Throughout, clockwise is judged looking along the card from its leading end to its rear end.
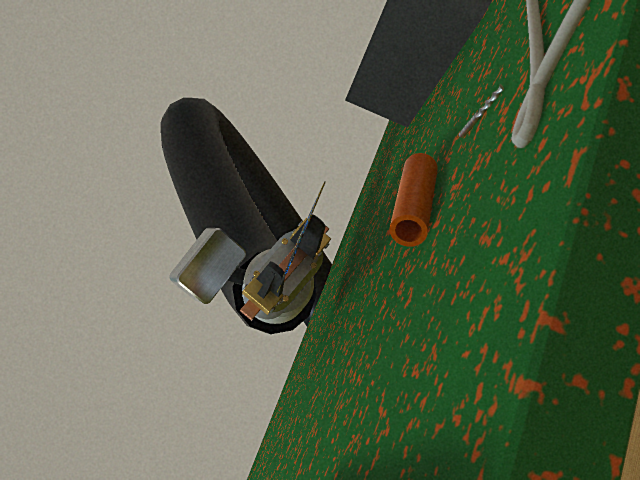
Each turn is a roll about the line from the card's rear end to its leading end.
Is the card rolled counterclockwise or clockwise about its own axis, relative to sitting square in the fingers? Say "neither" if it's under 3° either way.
Counterclockwise
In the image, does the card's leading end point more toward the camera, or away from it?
Toward
